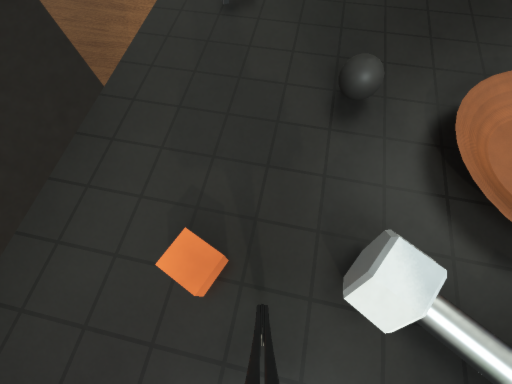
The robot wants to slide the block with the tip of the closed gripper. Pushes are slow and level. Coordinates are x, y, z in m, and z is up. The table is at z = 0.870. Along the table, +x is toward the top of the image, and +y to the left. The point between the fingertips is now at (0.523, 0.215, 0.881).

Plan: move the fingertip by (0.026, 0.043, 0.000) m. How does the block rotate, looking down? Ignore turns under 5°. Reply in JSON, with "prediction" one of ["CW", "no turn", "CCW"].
{"prediction": "no turn"}
